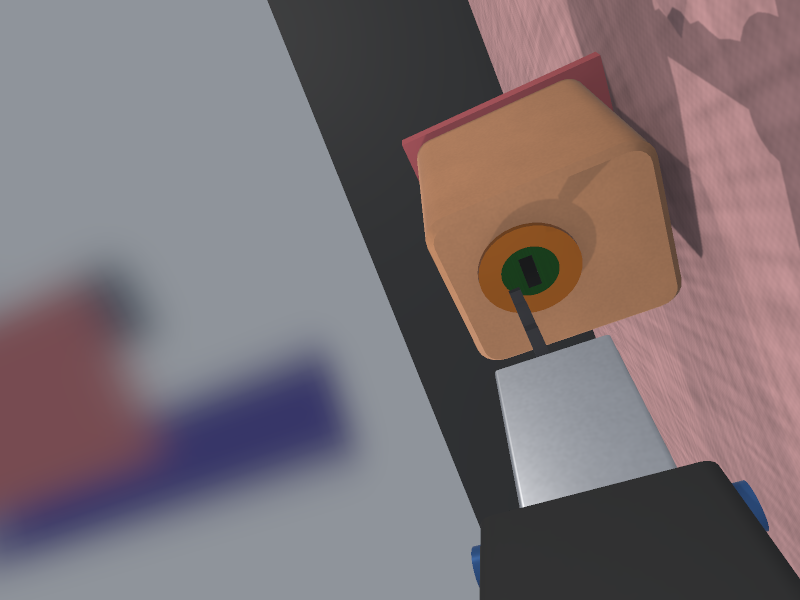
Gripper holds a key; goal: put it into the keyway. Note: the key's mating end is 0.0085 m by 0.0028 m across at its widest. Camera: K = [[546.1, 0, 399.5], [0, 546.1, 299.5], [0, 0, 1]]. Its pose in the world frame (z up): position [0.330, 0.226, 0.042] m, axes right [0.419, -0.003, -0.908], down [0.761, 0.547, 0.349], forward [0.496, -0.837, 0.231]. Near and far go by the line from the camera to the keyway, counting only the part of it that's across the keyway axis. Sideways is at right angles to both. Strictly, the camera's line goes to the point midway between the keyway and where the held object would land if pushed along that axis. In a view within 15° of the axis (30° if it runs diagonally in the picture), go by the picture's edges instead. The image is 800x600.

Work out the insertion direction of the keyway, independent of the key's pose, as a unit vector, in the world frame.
[-0.04, -1.00, 0.00]
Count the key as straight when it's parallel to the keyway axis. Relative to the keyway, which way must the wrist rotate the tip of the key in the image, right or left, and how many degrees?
Right, 3 degrees
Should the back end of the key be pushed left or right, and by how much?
Left, 3°
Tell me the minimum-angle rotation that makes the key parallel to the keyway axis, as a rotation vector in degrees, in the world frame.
[3, 0, 1]
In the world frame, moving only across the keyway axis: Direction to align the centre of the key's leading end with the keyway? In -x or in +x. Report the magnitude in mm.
-x, 1.8 mm
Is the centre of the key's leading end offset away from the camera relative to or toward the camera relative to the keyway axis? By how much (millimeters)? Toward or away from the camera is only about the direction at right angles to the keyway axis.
away, 2.0 mm
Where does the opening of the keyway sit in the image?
[530, 271]
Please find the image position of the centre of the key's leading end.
[515, 292]
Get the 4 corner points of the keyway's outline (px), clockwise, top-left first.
[517, 259], [531, 254], [542, 283], [528, 288]
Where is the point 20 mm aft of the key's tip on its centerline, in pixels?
[537, 343]
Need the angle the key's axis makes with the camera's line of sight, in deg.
37 deg
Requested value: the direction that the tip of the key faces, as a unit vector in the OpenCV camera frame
[-0.07, -0.57, 0.82]
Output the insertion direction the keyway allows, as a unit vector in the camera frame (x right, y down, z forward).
[-0.01, -0.58, 0.82]
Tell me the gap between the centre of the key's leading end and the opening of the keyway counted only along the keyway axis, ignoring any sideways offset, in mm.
3.7 mm
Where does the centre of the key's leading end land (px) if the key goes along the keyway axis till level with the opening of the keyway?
[512, 284]
